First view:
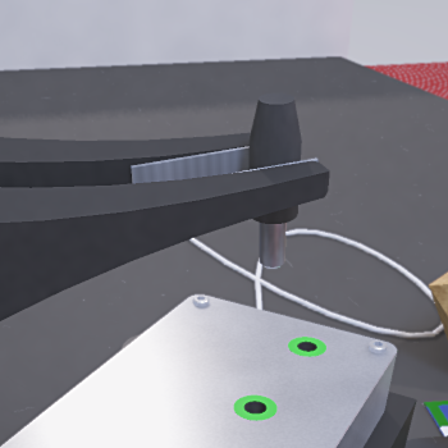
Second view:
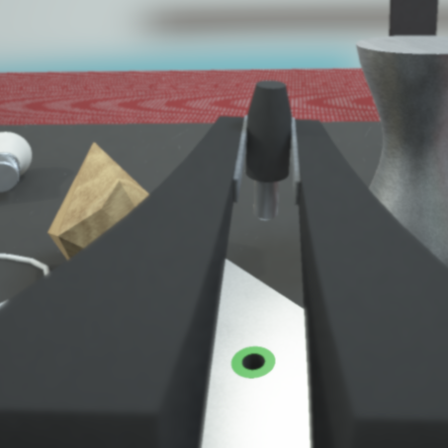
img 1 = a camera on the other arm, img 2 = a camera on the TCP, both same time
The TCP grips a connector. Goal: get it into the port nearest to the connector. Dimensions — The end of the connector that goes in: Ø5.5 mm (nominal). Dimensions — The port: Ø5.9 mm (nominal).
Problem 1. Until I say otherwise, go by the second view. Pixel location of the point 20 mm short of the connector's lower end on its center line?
(268,135)
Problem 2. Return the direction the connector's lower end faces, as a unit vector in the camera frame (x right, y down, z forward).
[-0.05, 0.95, 0.31]
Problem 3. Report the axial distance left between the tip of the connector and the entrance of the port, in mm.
39.4
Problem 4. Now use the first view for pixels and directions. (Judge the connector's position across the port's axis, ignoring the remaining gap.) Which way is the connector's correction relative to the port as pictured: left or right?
Left
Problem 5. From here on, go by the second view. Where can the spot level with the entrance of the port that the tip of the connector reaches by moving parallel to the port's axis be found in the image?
(269,360)
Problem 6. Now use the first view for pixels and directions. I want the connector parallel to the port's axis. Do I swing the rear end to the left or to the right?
right
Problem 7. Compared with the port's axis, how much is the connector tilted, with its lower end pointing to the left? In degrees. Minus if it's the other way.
-2
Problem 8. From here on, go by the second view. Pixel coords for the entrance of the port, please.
(253,361)
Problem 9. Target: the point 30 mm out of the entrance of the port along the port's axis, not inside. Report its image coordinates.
(249,253)
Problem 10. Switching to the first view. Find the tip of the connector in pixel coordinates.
(271,264)
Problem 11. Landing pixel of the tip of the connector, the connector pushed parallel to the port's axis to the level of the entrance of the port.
(262,416)
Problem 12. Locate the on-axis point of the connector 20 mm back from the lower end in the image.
(274,166)
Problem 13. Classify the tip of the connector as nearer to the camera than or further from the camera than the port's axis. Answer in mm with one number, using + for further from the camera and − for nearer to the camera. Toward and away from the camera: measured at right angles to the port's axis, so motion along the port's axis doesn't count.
-3.5
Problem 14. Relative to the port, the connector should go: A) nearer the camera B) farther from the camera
B
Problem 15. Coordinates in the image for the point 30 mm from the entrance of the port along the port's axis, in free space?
(261,297)
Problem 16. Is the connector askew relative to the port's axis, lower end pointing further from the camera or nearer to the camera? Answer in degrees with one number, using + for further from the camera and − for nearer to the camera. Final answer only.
+5
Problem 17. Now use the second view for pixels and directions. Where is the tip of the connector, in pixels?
(265,216)
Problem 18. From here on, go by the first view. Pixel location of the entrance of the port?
(255,407)
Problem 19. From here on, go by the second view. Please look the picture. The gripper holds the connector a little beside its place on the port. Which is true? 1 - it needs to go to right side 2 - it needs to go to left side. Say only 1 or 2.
2
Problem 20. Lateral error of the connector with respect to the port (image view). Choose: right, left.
Right
